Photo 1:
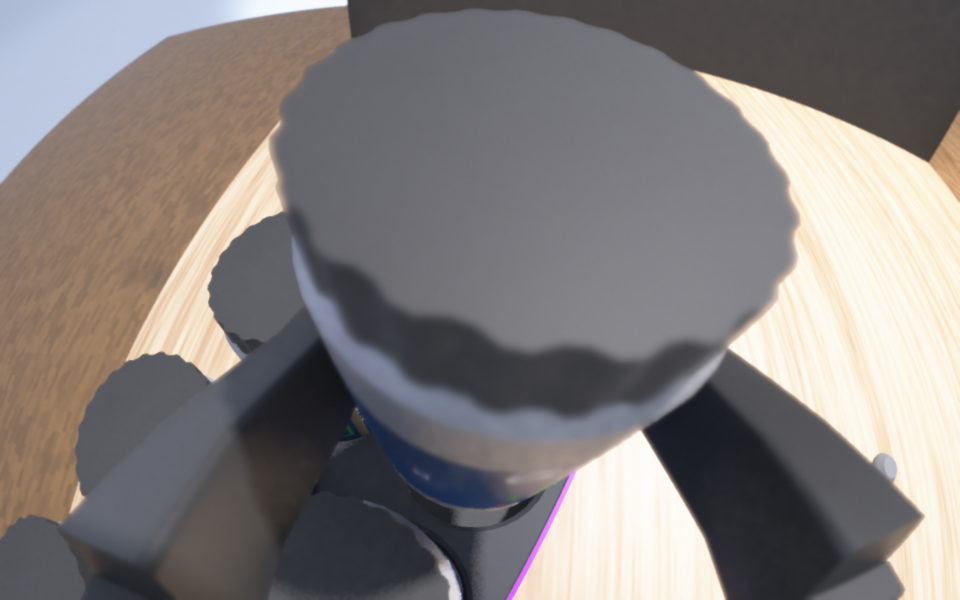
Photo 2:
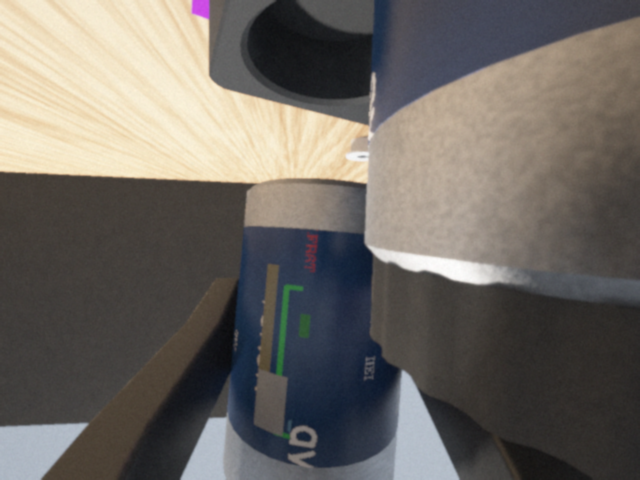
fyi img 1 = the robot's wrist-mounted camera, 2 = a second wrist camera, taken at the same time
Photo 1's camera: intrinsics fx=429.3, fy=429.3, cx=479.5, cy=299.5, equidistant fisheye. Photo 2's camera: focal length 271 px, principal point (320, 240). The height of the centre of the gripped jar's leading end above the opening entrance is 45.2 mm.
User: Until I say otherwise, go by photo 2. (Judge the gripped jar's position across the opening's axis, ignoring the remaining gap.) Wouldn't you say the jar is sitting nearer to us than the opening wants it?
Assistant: Yes
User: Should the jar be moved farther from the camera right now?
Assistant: Yes
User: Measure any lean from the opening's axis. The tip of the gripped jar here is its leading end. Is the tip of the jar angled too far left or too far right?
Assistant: Too far right
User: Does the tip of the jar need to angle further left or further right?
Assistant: Further left
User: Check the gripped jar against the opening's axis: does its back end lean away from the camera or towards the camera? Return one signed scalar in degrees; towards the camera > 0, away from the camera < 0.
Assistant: 4
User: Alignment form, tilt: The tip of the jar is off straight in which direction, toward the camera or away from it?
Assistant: The tip is off straight by 4° away from the camera.
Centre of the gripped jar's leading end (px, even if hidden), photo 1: (476, 417)
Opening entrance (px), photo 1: (473, 452)
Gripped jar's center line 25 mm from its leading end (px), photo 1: (484, 387)
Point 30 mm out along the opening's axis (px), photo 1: (475, 426)
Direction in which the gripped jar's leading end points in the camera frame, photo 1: [-0.08, 0.53, 0.84]
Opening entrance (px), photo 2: (334, 66)
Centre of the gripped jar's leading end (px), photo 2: (330, 197)
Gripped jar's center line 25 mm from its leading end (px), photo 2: (324, 269)
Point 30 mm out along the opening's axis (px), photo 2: (331, 154)
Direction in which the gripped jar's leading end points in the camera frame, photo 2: [0.08, -1.00, 0.02]
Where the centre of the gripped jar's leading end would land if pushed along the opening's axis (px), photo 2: (335, 61)
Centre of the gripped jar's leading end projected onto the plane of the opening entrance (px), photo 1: (473, 458)
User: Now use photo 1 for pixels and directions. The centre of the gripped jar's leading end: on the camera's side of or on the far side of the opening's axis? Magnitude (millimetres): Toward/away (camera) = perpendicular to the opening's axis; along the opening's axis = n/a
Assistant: 2.5 mm to the camera's side
